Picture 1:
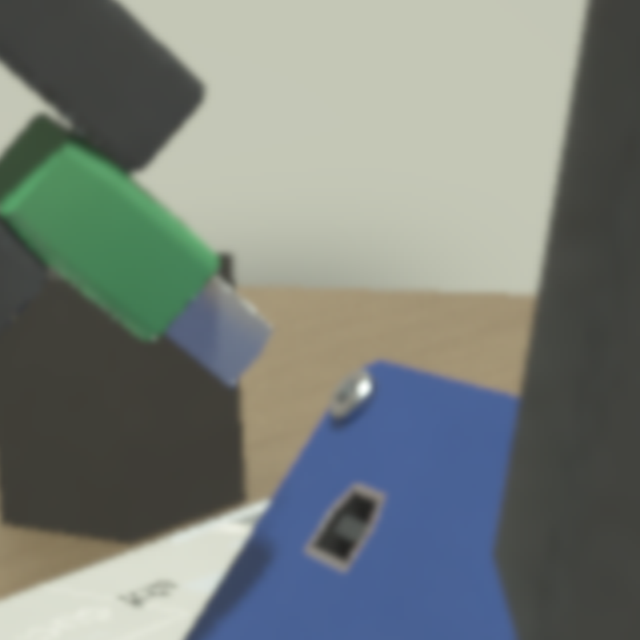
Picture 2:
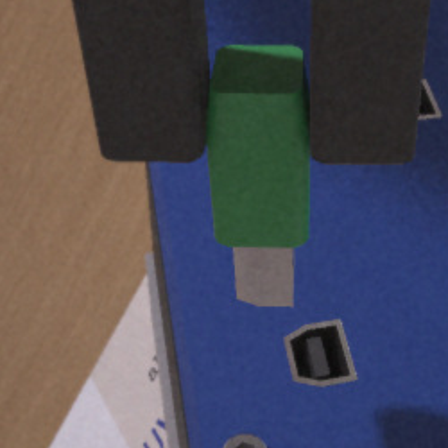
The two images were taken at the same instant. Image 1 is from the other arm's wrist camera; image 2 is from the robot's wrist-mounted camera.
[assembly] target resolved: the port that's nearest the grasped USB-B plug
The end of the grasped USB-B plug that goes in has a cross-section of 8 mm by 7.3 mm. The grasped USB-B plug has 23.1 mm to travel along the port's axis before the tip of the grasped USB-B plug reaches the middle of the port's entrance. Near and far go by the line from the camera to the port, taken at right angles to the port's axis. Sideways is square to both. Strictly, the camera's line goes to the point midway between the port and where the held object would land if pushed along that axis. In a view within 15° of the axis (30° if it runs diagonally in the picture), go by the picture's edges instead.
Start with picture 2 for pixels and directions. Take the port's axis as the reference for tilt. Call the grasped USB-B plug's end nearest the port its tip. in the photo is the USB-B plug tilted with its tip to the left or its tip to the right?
right
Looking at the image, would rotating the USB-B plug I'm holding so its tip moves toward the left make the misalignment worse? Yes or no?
No
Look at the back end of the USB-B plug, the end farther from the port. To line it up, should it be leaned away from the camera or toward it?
Toward it
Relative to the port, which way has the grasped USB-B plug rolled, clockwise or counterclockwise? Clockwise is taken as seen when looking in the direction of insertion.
Clockwise
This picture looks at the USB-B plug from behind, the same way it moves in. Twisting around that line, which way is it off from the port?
Clockwise.
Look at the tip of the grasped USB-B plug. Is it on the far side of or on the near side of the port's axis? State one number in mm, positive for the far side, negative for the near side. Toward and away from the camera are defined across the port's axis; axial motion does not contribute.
-3.0
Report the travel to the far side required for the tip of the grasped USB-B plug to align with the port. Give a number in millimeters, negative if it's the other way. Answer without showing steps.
3.0
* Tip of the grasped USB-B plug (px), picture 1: (241, 345)
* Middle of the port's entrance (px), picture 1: (347, 525)
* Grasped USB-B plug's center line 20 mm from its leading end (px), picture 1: (118, 241)
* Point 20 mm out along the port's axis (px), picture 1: (213, 434)
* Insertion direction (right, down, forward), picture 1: [0.79, 0.47, 0.40]
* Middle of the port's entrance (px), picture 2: (318, 354)
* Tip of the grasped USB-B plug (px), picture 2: (266, 284)
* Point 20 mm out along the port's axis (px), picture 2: (333, 287)
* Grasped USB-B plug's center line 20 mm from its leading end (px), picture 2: (261, 167)
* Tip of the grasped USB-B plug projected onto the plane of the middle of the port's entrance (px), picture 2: (257, 361)
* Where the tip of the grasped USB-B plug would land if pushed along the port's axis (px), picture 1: (395, 454)
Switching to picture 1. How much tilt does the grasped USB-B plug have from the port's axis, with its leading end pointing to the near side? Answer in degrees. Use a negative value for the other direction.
-12
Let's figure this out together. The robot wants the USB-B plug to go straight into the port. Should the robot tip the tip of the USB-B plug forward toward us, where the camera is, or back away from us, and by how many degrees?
Forward toward us, 12 degrees.
